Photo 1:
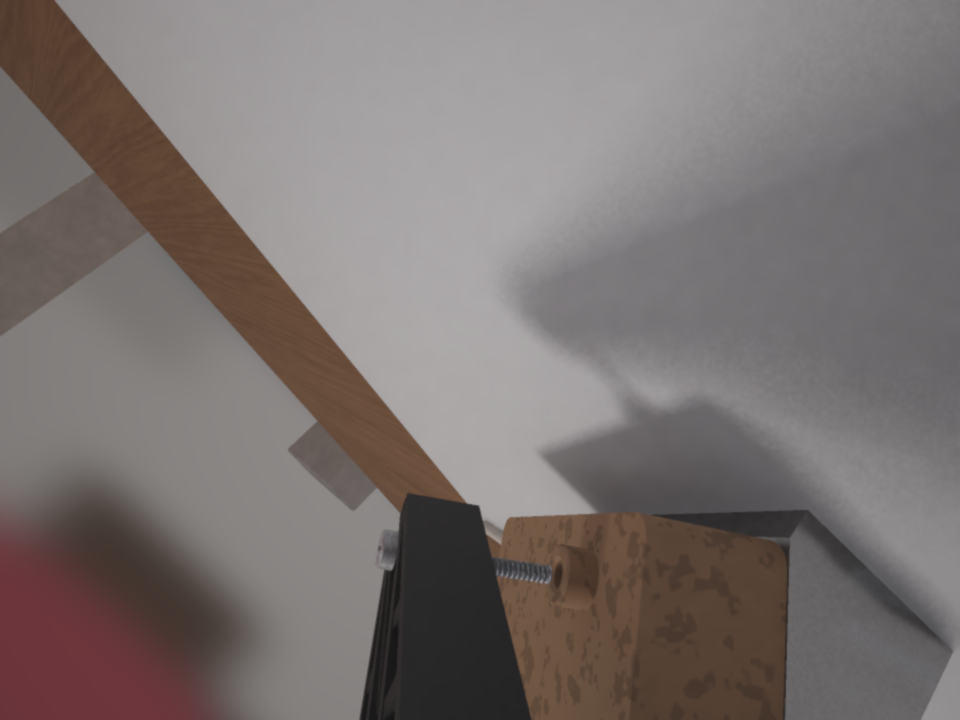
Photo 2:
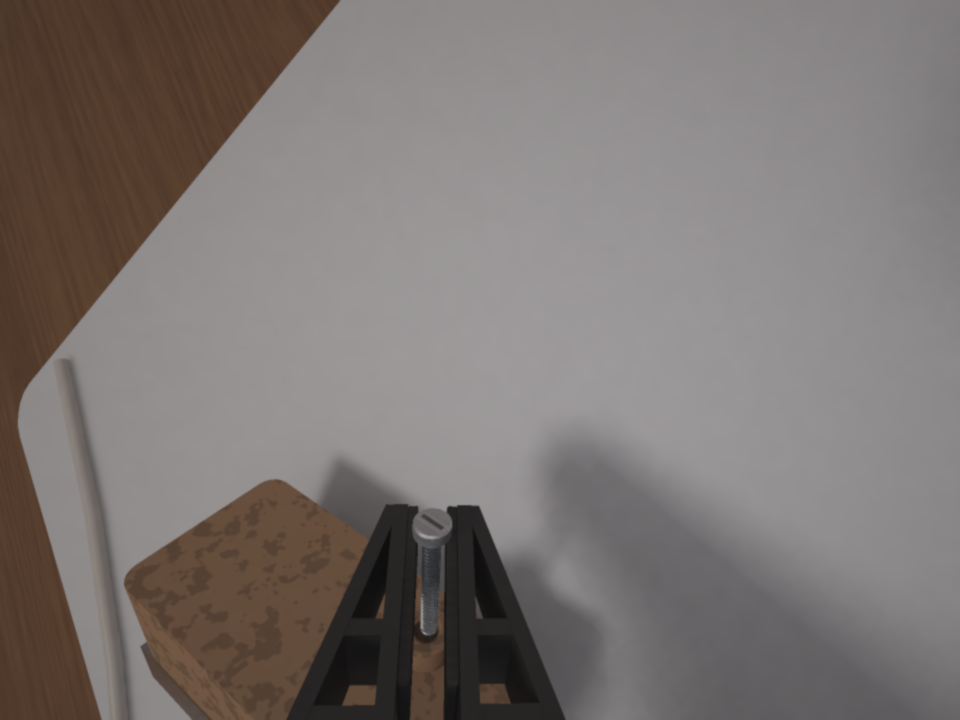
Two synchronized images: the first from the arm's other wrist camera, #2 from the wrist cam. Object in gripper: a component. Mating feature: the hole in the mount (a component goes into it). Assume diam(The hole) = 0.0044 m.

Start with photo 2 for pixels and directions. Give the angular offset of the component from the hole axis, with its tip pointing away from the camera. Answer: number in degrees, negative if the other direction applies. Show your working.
If it were straight, the component would be seen about 33° from end-on
It's seen about 31° from end-on
Its rear end leans 33 - 31 = 2° closer to the camera, so its tip points farther from the camera
Final answer: 2
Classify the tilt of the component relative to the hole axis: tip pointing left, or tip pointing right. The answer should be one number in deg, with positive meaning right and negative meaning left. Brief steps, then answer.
Tip at (429, 628)
20 mm back along its center line: (431, 553)
If it were straight, that would be at (430, 549)
The difference has a component of 0.7 px right
At about 6.61 px/mm, that's 0.7 / 6.61 = 0.1 mm
Its rear end leans asin(0.1 / 20) = 0° that way
Final answer: 0
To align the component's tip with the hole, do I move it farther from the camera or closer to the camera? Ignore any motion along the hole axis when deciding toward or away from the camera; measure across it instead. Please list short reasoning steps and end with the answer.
Photo 2: tip at (429, 628), hole at (426, 628)
Photo 1: tip at (549, 575), hole at (555, 573)
Let g be the gap along the axis, d the offset away from photo 2's camera, and s the offset to the right in photo 2
s ≈ 0.5 mm
In photo 2 it looks 0.1 mm out along the axis: 0.55 g + 0.84 d = 0.1
In photo 1 it looks 0.9 mm out along the axis: 0.94 g + 0.22 d - 0.27 s = 0.9
Solving: g = 1.3 mm, d = -0.7 mm
Final answer: Farther
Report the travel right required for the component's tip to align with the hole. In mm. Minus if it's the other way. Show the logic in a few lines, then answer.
Tip at (429, 628), hole at (426, 628)
Gap along the axis ≈ 1.3 mm
Pushed straight in, it lands at (428, 632)
Its miss has a component of 2.8 px right
Scale that way ≈ 5.84 px/mm
Offset = 2.8 / 5.84 = 0.5 mm
Final answer: -0.5
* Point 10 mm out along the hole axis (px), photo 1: (496, 562)
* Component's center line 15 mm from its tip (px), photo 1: (458, 560)
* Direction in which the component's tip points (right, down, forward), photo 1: [0.95, 0.22, 0.21]
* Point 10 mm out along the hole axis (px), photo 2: (426, 591)
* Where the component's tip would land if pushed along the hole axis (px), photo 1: (557, 576)
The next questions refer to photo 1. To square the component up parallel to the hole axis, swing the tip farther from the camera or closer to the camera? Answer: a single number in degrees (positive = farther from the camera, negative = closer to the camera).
-2
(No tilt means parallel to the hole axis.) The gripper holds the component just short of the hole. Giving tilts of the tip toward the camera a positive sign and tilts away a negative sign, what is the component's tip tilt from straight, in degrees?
-2°
